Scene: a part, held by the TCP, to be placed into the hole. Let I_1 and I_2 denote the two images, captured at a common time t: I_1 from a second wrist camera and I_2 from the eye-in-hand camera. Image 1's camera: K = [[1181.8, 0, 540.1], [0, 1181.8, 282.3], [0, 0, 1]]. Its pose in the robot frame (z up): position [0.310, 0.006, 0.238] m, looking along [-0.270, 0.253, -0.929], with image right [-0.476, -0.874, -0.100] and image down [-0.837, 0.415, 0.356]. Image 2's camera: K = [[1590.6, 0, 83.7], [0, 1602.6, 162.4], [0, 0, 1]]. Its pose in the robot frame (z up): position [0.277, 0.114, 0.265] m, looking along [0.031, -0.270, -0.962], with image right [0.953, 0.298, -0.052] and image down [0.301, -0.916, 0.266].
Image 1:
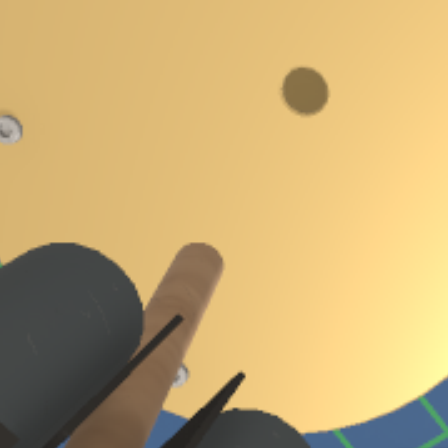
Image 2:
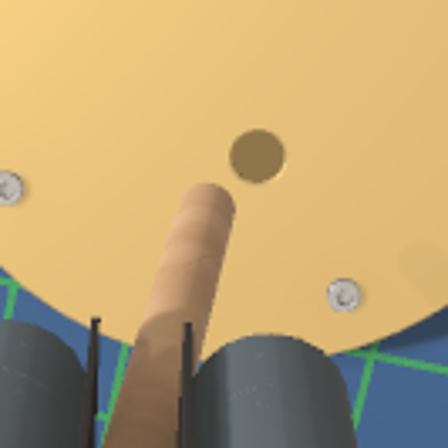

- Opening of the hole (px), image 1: (303, 91)
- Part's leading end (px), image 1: (199, 265)
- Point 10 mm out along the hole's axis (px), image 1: (283, 106)
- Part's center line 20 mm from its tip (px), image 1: (162, 335)
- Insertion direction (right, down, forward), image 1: [0.10, -0.36, 0.93]
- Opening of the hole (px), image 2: (258, 157)
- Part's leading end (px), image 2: (207, 208)
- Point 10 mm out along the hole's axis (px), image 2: (262, 180)
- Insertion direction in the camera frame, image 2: [0.05, -0.27, 0.96]
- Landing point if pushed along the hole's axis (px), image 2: (199, 100)
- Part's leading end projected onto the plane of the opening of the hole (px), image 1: (311, 160)
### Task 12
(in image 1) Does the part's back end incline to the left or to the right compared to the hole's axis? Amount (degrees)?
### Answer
11 degrees right
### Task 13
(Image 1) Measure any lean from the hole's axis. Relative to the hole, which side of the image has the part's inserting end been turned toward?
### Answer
Left
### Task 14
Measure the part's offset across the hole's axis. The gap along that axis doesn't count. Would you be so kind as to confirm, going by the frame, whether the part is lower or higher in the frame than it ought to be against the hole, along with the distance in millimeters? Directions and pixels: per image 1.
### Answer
Lower, 10.4 mm
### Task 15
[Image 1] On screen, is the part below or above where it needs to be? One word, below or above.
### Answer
below
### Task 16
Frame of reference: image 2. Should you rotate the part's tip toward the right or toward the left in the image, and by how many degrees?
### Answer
Toward the left, 8°
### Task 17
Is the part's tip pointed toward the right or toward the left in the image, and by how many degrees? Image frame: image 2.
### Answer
Toward the right, 8°
